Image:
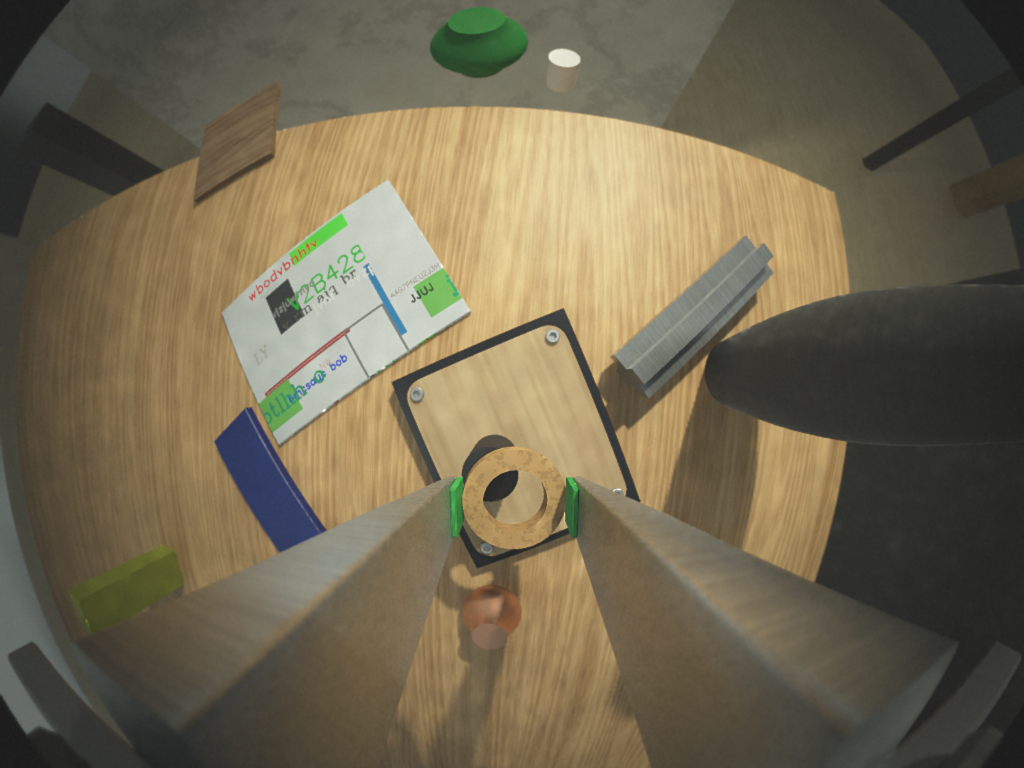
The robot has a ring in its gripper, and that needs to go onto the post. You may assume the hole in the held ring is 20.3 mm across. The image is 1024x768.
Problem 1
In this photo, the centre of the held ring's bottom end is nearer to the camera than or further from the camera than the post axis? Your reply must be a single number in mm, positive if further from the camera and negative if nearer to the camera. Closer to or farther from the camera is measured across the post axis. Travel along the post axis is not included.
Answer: 4.7
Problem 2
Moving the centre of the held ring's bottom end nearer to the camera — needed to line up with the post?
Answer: yes
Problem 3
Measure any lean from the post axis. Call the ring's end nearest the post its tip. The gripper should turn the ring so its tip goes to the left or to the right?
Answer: So the tip goes to the right.
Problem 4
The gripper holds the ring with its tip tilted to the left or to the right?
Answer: The tip is tilted to the left.
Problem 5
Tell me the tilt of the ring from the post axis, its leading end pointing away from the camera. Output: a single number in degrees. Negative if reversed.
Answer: 1
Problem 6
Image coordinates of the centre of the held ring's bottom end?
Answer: (513, 495)
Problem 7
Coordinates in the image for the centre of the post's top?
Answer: (489, 474)
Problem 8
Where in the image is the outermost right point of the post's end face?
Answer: (518, 478)
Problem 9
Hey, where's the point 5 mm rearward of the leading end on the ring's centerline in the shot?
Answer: (514, 500)
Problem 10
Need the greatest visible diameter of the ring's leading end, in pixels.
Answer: 100 px
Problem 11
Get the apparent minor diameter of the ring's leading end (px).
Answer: 94 px
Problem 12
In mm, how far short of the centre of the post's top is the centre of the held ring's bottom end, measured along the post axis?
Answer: Unclear when looking along the axis: probably 0 to 12 mm. A look from the side would settle it.
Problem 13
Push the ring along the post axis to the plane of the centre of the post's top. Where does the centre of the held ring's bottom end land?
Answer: (513, 491)
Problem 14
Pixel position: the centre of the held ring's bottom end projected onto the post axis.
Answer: (488, 478)
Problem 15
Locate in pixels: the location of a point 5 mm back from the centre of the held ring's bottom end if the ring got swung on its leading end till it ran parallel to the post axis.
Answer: (513, 500)
